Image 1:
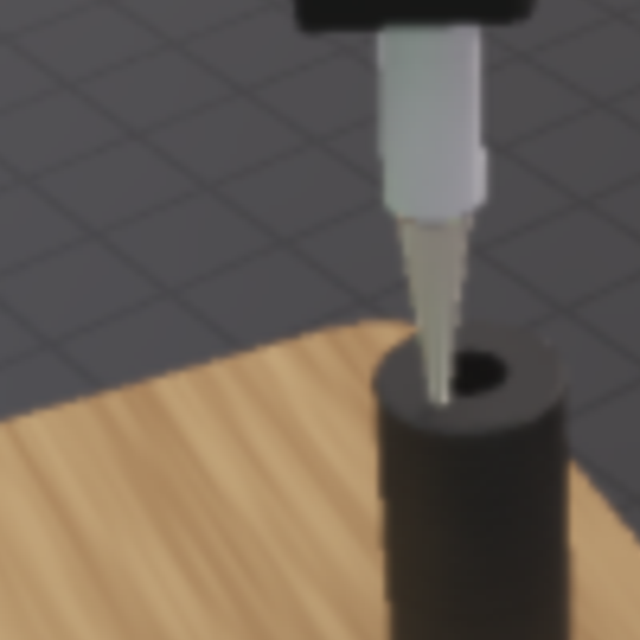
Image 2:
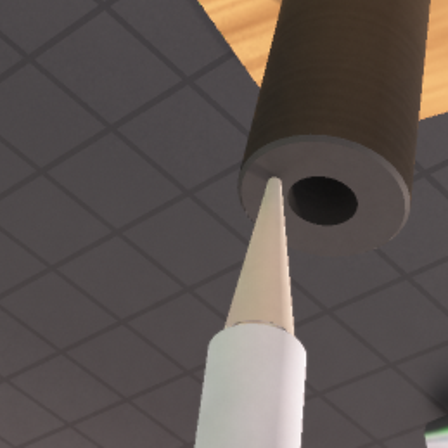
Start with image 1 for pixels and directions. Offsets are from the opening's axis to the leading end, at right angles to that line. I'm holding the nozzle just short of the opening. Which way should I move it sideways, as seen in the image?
Right.
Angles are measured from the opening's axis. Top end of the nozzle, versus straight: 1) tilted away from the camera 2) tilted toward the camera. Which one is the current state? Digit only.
1
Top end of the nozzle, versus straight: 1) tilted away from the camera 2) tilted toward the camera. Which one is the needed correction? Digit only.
2
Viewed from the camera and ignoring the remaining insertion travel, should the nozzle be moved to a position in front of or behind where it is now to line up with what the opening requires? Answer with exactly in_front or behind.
behind
